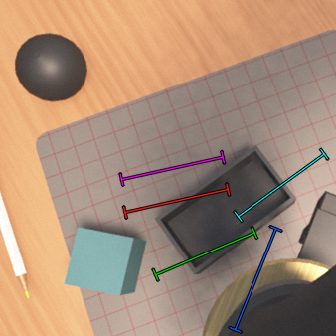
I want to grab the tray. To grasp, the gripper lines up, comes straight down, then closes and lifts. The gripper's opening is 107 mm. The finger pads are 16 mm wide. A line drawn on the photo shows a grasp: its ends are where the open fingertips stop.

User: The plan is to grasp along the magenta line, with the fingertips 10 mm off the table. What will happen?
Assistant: The fingers miss it, and close on air.
